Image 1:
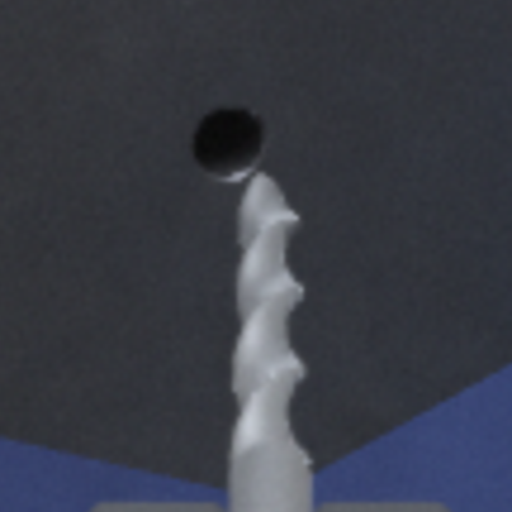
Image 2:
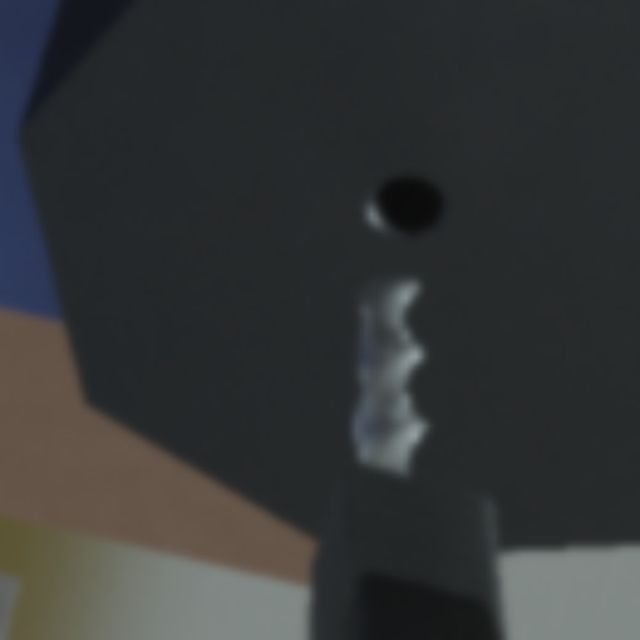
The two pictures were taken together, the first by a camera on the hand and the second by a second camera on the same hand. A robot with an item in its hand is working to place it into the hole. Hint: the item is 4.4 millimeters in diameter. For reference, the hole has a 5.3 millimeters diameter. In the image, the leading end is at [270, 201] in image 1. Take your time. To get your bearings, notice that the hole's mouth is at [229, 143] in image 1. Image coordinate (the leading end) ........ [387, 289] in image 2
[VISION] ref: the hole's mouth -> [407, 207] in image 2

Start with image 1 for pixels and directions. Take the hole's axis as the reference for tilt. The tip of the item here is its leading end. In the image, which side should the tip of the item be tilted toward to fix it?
Left
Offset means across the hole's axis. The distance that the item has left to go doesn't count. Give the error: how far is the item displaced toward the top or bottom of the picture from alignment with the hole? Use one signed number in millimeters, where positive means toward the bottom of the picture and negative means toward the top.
+1 mm
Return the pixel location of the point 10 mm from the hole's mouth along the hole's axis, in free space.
[268, 190]
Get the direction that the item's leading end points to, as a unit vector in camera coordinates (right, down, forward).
[0.00, -0.28, 0.96]
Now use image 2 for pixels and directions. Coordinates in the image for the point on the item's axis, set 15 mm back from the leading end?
[389, 381]
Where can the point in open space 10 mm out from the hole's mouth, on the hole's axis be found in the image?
[400, 293]
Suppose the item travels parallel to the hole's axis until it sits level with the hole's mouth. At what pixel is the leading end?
[394, 206]
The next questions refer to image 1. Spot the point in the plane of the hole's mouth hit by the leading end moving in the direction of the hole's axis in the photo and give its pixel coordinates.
[232, 155]
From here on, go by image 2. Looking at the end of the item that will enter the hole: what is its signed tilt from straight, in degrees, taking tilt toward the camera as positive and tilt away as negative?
-17°
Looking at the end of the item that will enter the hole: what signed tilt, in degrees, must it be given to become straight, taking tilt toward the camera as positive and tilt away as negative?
17°
